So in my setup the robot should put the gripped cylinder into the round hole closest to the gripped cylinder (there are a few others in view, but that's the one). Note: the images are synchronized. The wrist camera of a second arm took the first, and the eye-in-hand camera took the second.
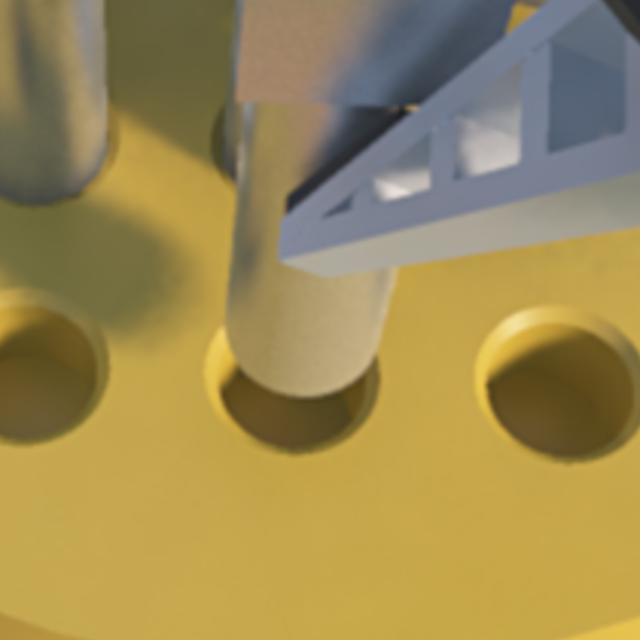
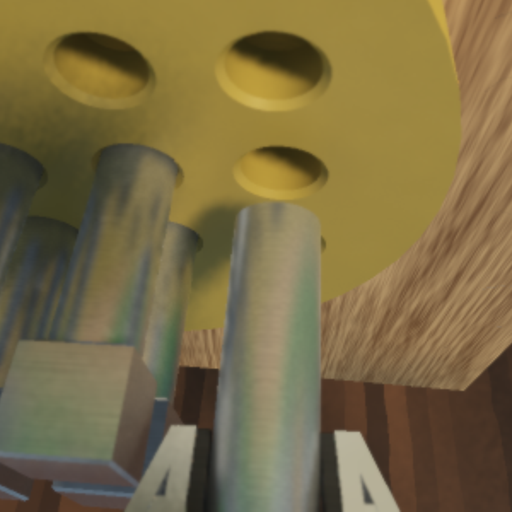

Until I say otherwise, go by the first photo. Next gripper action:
It's lined up and straight, so guide it straight in.
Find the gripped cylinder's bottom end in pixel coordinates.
(302, 325)
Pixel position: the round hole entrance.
(292, 374)
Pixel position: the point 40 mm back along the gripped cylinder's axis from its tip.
(345, 76)
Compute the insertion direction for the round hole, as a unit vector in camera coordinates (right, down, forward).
[-0.02, 0.35, 0.94]
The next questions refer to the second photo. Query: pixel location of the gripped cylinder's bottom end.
(277, 224)
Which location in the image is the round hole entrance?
(280, 174)
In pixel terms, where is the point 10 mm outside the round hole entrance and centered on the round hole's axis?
(277, 221)
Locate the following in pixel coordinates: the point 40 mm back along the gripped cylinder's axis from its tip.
(263, 486)
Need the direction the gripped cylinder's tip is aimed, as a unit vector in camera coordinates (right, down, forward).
[0.08, -0.76, 0.64]
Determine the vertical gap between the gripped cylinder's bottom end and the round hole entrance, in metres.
0.0107 m
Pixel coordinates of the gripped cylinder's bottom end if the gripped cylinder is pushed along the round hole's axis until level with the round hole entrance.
(280, 174)
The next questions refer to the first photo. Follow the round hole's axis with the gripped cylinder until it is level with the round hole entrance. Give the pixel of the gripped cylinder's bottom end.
(293, 375)
